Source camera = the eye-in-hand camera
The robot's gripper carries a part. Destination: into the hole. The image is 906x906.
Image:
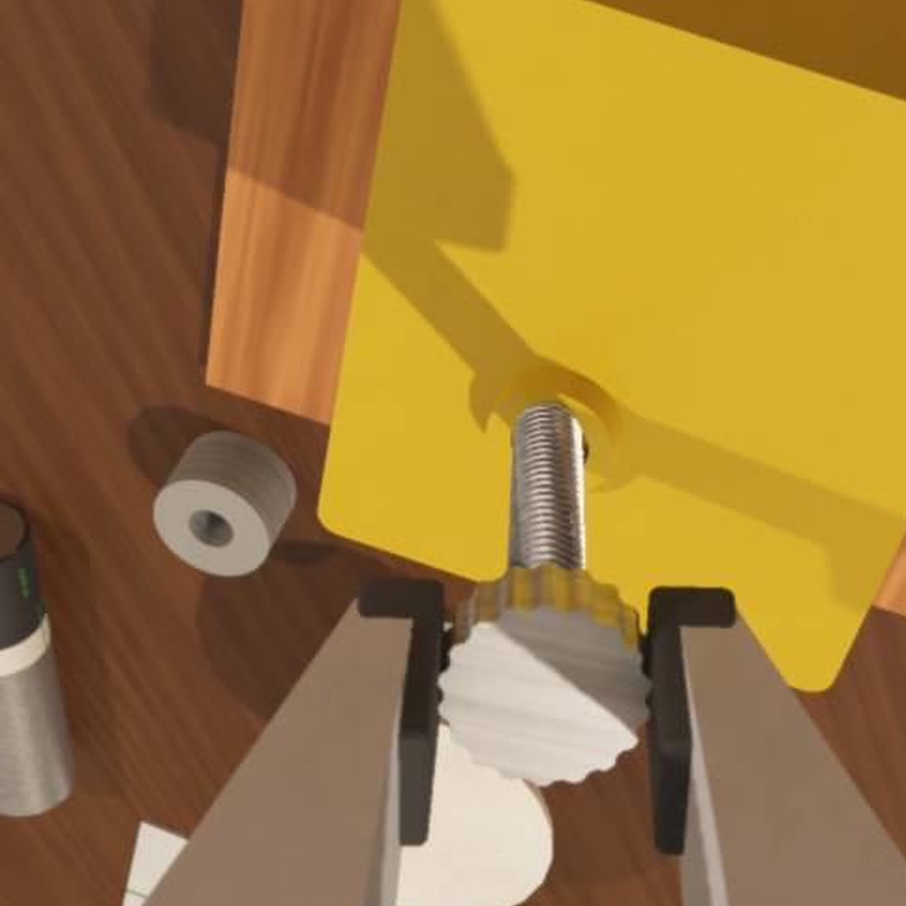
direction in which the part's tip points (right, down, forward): [0.03, -0.51, 0.86]
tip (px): (547, 431)
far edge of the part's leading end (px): (537, 460)

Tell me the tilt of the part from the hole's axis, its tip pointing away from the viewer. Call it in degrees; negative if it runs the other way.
17

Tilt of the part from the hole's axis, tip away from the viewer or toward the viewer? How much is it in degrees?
17° away

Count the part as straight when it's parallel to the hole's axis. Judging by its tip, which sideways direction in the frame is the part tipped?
Left

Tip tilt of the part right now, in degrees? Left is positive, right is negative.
+9°
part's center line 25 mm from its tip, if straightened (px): (490, 570)
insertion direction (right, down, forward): [0.26, -0.67, 0.70]
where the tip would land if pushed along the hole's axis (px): (550, 425)

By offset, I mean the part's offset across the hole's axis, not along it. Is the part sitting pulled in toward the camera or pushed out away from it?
Pulled in toward the camera, 2.8 mm.
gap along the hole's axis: 1.3 mm
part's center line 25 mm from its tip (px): (546, 531)
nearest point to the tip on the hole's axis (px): (546, 451)
